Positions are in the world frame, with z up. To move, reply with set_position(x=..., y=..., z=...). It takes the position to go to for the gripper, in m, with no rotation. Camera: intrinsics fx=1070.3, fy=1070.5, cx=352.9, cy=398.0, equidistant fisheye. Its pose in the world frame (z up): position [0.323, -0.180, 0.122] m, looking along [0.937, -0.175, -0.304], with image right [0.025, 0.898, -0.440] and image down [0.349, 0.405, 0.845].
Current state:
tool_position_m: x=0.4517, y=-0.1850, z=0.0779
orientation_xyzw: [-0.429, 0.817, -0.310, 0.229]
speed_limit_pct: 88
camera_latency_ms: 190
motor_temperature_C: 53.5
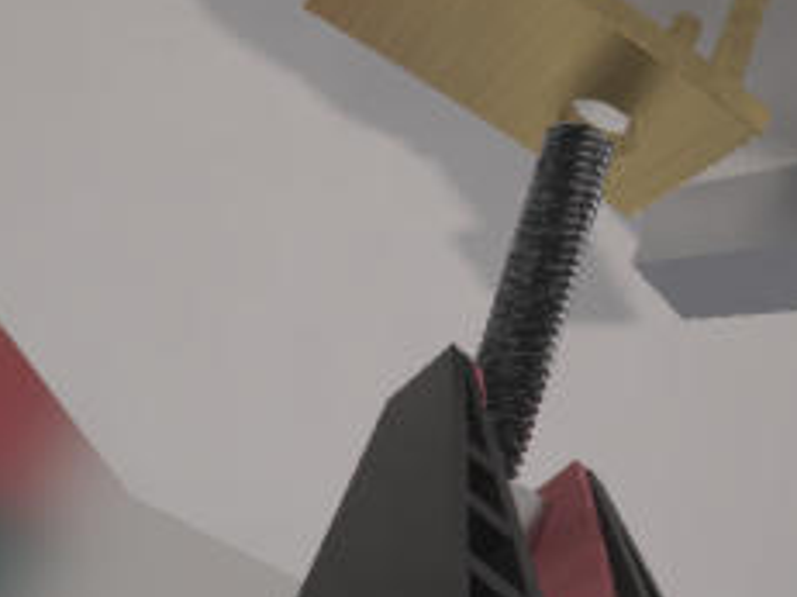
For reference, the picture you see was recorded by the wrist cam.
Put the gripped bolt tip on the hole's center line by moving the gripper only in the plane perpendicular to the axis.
set_position(x=0.4488, y=-0.1830, z=0.0779)
